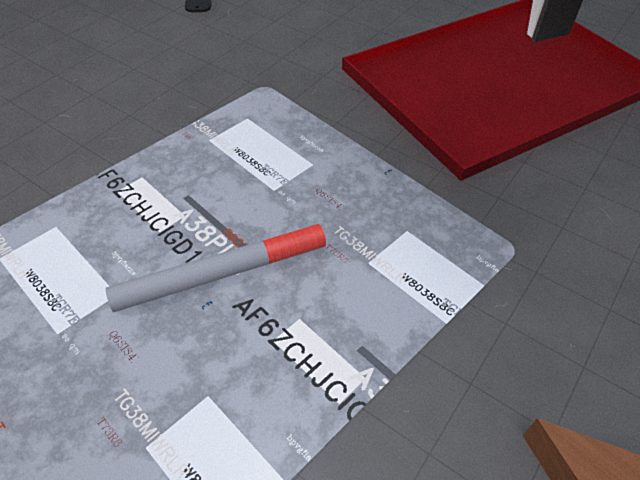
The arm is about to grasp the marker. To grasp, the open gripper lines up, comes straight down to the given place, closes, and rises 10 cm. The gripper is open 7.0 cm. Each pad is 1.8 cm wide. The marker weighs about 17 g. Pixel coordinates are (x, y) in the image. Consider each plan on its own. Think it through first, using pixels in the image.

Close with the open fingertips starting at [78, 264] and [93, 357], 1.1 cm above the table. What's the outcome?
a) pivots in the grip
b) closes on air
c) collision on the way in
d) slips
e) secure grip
Way in: clear.
Between the pads: nothing. They close 0.5 cm to the side of it.
Answer: b

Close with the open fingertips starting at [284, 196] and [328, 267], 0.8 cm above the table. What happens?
Way in: clear.
The fingers overlap it by 0.8 cm from their tips.
Width at the pads: 1.5 cm
Once gripped, the pads press on it about 10° from head-on.
Weight: about 17 g
Center of mass: [221, 265], 6.3 cm horizontally from the middle of where it's gripped
The pads can hold that.
Answer: It's held firmly, and lifts cleanly.

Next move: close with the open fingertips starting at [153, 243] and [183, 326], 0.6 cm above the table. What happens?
Way in: clear.
The fingers overlap it by 1.0 cm from their tips.
Width at the pads: 1.6 cm
Once gripped, the pads press on it head-on.
Weight: about 17 g
Center of mass: [221, 265], 3.5 cm horizontally from the middle of where it's gripped
The pads can hold that.
Answer: It's held firmly, and lifts cleanly.

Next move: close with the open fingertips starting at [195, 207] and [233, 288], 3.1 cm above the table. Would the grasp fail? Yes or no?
Way in: clear.
Between the pads: nothing. They close 1.5 cm short of it.
Answer: Yes

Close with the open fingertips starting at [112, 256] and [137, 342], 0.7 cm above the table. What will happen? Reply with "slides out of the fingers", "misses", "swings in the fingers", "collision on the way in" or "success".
Way in: clear.
The fingers overlap it by 0.9 cm from their tips.
Width at the pads: 1.6 cm
Once gripped, the pads press on it head-on.
Weight: about 17 g
Center of mass: [221, 265], 6.4 cm horizontally from the middle of where it's gripped
The pads can hold that.
Answer: success

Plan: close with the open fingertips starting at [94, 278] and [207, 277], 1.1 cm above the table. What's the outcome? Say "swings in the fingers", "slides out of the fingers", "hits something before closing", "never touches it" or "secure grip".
Way in: a finger hits the marker at [208, 262].
Answer: hits something before closing
